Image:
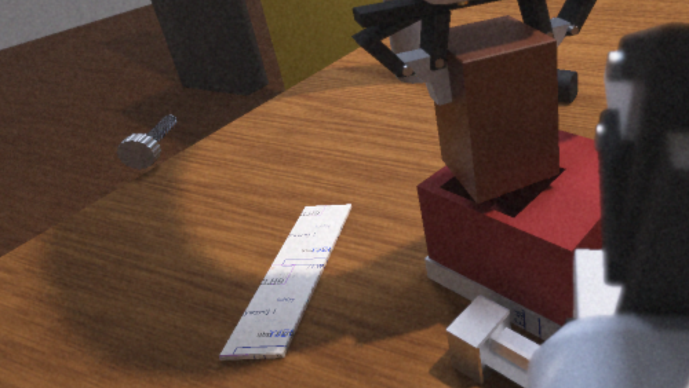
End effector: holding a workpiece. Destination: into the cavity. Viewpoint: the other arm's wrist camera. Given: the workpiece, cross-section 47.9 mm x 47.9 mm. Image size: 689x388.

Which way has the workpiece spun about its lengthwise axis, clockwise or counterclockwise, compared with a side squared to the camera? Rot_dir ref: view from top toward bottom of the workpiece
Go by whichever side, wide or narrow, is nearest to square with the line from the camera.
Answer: counterclockwise

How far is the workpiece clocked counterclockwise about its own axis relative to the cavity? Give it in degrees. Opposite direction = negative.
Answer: -26

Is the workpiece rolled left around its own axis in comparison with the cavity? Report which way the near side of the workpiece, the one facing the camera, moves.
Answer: yes
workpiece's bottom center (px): (499, 167)
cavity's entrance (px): (503, 178)
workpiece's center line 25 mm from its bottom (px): (495, 127)
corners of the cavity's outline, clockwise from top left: (439, 187), (495, 145), (566, 169), (514, 218)
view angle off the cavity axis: 56 degrees
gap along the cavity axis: 8 mm
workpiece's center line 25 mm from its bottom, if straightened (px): (495, 127)
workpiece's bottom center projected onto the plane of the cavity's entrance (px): (500, 179)
